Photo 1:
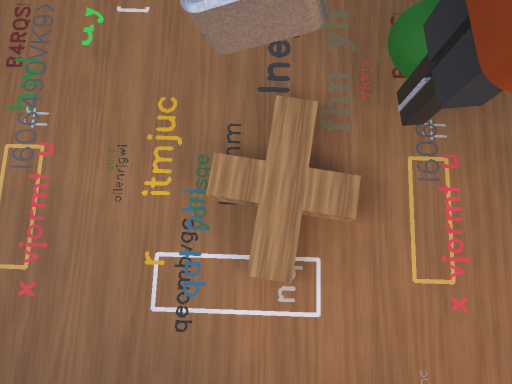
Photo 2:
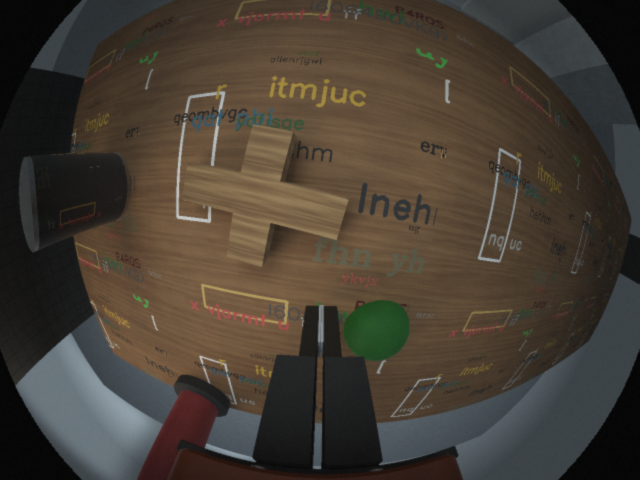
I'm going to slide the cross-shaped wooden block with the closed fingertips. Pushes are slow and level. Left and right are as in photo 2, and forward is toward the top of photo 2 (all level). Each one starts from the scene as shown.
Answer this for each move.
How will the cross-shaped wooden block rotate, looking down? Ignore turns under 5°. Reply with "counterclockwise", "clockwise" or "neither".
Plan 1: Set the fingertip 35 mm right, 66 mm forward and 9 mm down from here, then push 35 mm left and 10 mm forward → neither
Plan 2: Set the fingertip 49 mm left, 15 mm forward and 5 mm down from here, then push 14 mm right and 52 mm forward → counterclockwise
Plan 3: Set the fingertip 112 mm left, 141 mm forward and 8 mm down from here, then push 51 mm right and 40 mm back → counterclockwise
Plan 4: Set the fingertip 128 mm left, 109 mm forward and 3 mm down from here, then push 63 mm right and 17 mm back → neither
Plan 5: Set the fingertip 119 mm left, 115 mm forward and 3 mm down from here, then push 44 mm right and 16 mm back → neither
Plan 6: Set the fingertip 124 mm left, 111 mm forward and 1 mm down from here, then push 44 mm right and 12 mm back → neither
